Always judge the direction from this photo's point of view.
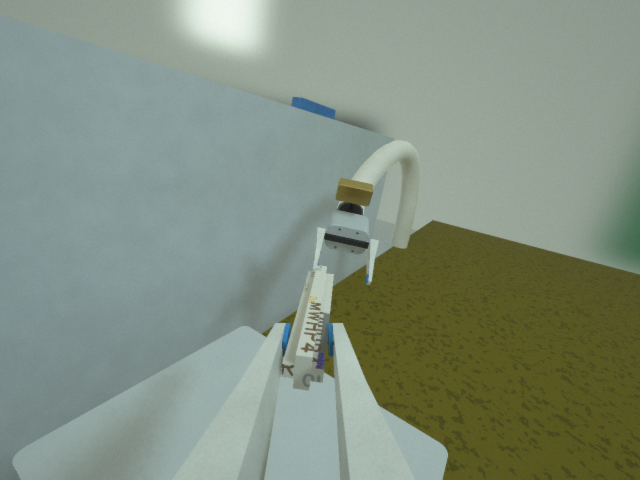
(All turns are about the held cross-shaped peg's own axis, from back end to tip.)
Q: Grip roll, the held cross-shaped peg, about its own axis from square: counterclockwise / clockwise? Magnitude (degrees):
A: 5° clockwise
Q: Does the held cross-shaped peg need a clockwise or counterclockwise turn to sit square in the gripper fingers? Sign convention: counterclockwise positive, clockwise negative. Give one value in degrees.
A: 5
